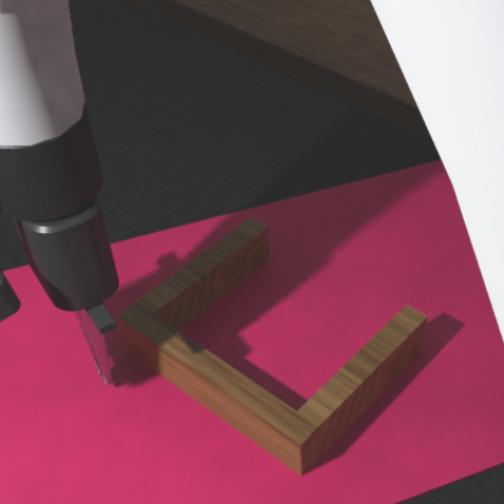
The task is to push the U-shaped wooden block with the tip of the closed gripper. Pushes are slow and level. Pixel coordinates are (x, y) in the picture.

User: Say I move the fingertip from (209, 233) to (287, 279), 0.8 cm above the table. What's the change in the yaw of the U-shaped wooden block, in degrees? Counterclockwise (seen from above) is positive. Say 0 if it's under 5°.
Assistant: -20
